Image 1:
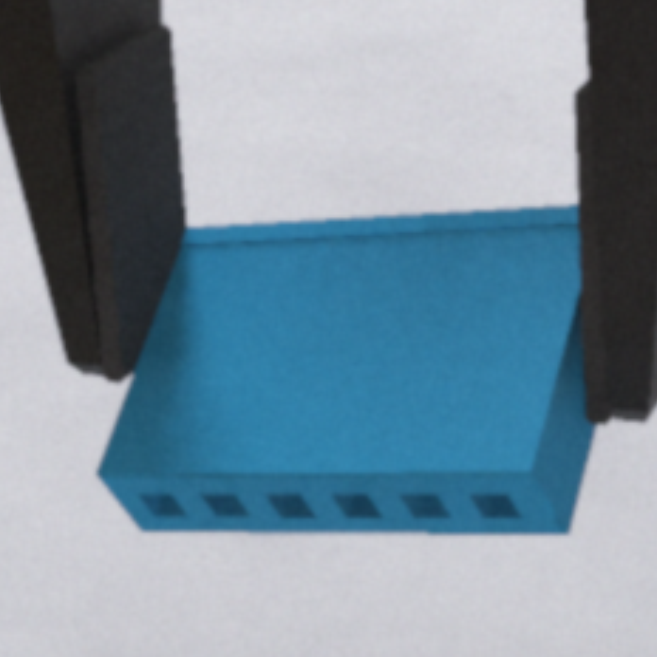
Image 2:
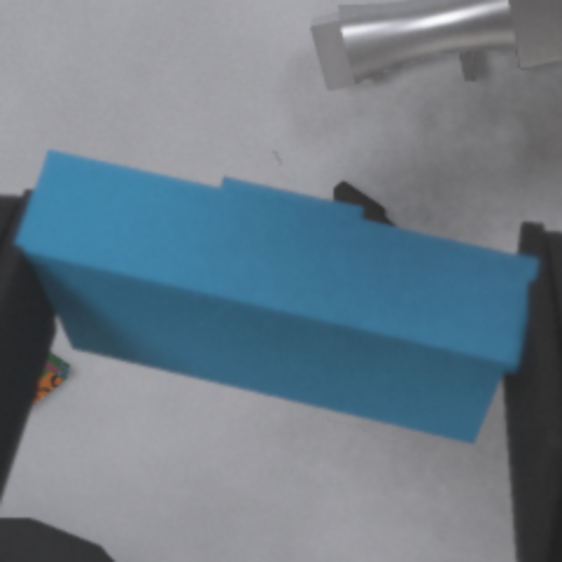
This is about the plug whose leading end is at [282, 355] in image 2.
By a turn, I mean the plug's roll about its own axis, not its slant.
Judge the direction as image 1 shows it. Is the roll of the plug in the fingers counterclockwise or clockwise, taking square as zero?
Counterclockwise
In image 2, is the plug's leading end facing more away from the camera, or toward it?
Away
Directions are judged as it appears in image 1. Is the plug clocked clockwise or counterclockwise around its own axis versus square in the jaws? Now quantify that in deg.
Counterclockwise, 10°
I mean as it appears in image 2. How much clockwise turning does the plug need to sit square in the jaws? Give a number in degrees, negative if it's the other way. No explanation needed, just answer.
-10
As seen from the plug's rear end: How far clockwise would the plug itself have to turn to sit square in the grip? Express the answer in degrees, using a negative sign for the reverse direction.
-10
